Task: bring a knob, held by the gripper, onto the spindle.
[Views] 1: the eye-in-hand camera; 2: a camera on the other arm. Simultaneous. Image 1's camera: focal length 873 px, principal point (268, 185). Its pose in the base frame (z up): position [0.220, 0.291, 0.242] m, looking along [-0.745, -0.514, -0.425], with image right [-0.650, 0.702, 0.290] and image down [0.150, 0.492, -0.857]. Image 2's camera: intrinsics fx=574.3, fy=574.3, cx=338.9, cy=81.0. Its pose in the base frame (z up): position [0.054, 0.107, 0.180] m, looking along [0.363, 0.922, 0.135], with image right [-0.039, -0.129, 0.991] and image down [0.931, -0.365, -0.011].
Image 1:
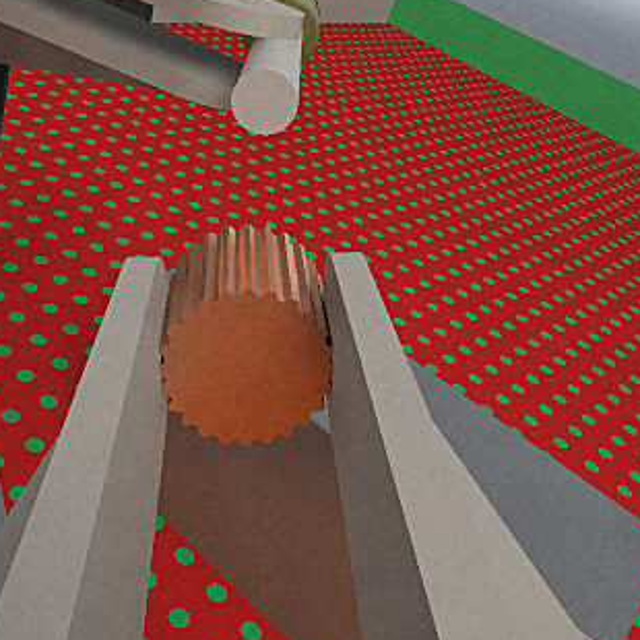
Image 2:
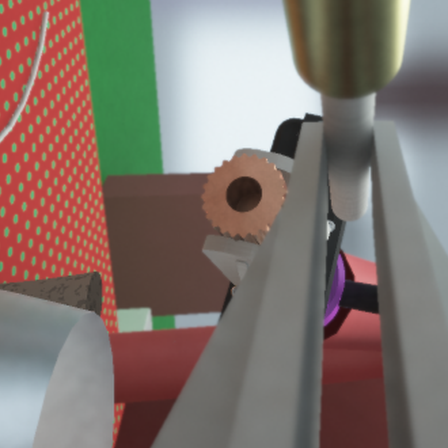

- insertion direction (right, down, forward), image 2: [-0.02, -0.51, -0.86]
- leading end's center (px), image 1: (245, 294)

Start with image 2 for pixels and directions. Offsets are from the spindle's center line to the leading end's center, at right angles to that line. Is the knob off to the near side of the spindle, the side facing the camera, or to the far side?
far
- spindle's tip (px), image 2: (349, 203)
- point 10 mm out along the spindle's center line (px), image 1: (260, 119)

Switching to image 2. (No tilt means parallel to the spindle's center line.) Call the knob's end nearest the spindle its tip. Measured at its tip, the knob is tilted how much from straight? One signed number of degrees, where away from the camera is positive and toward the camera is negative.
-5°

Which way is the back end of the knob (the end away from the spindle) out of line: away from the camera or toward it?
Away from the camera
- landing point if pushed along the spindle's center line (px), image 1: (247, 286)
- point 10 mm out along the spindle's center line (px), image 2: (349, 216)

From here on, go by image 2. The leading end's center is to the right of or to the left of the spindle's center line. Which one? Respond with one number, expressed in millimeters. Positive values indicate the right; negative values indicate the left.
-24.7

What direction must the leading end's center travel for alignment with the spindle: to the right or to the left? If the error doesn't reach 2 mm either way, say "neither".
right
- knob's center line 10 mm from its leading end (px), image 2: (249, 203)
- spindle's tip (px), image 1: (264, 102)
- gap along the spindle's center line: 2.6 mm
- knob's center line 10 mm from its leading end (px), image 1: (246, 330)
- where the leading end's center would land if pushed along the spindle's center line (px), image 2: (242, 190)
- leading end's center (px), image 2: (243, 194)
